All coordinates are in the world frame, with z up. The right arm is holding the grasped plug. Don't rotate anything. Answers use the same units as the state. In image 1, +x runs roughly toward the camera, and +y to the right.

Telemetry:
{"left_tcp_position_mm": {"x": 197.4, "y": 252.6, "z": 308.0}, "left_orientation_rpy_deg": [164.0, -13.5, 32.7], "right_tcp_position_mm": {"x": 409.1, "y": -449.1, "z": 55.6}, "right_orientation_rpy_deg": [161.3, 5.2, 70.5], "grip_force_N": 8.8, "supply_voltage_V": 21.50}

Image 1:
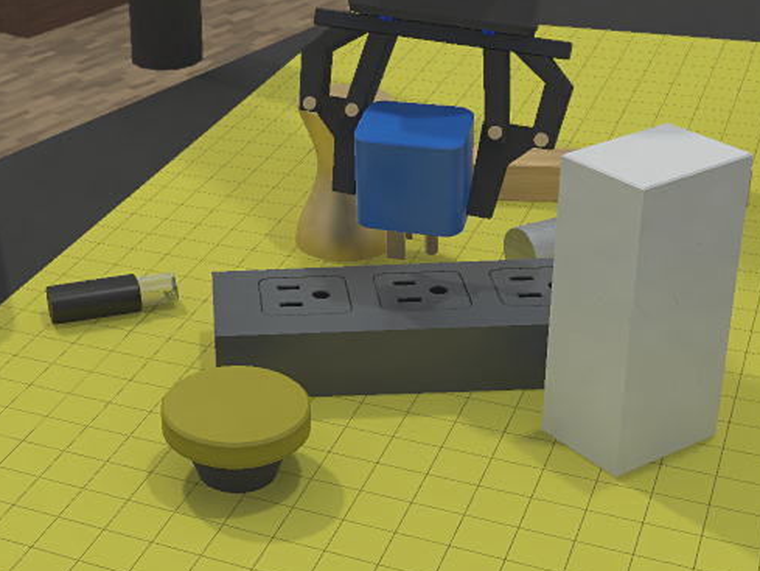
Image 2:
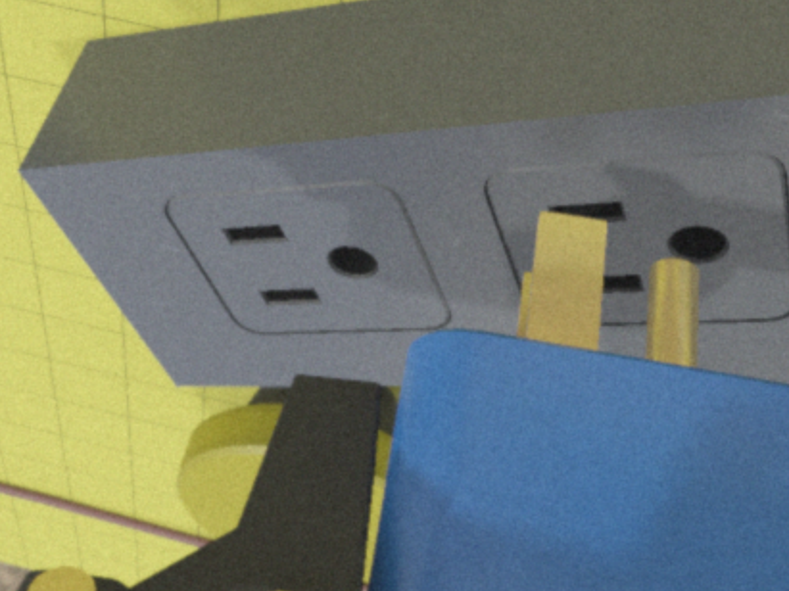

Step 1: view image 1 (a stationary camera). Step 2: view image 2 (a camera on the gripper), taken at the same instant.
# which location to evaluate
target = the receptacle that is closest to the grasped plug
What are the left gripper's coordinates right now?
{"x": 197.4, "y": 252.6, "z": 308.0}
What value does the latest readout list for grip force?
8.8 N
